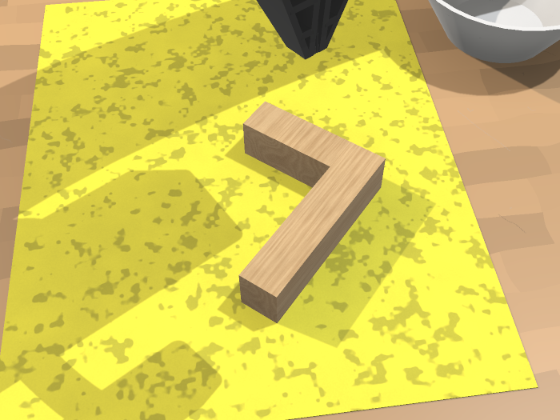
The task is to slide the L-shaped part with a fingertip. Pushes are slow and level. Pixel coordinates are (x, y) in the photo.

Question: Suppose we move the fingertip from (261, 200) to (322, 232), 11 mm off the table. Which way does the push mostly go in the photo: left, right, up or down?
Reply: right

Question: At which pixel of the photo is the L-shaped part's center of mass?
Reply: (308, 197)

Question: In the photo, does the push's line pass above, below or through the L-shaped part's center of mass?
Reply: Below it

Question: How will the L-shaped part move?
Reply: It slides, and turns counterclockwise by about 10° (seen from above).
